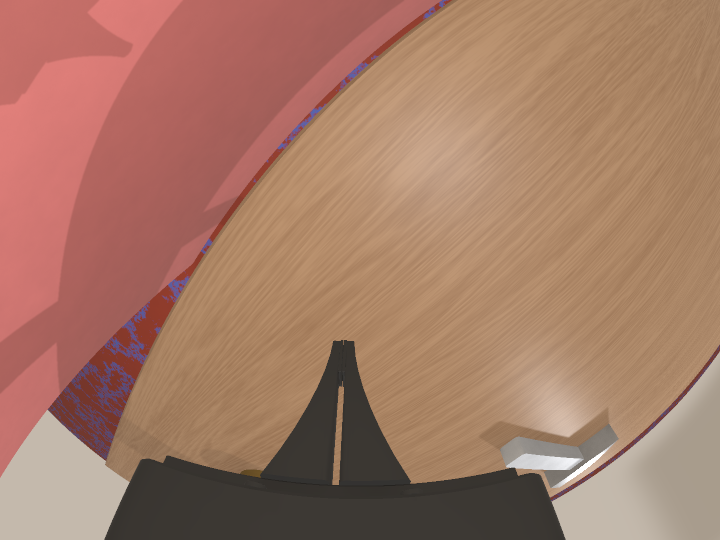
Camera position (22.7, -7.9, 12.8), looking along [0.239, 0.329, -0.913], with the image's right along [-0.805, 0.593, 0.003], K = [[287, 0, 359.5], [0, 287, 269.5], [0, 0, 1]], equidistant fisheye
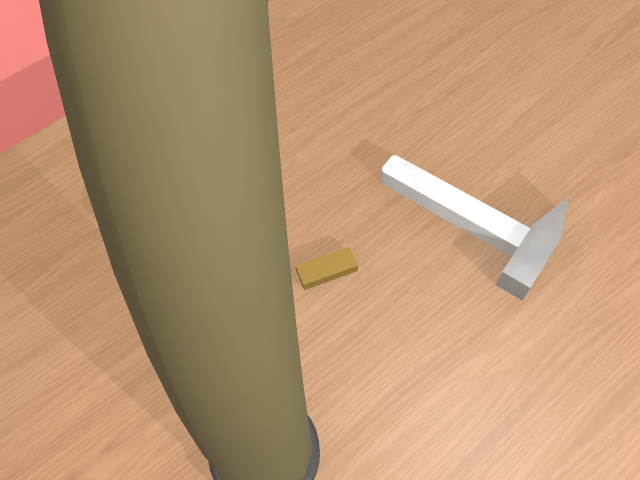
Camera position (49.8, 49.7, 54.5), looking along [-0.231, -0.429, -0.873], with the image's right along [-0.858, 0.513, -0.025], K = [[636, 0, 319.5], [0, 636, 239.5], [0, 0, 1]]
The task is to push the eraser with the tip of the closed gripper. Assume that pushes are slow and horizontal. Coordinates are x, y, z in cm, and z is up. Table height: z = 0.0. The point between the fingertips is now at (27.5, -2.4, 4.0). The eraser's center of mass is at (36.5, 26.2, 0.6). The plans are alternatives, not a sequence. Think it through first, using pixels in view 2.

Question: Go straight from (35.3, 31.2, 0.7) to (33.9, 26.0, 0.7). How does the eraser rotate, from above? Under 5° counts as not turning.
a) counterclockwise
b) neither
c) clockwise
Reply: Center of mass: (326, 268)
Path: (366, 303) to (348, 253)
Looking along the push, its line passes 2.5 cm right of the center of mass.
Pushing on the right turns it counterclockwise.
Answer: a

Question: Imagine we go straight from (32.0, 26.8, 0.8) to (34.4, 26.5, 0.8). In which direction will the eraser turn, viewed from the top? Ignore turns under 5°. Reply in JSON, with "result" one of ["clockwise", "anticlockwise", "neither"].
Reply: Center of mass: (326, 268)
Path: (370, 250) to (347, 259)
The line of the push goes through the center of mass.
That leaves almost no lever to turn it.
Answer: {"result": "neither"}
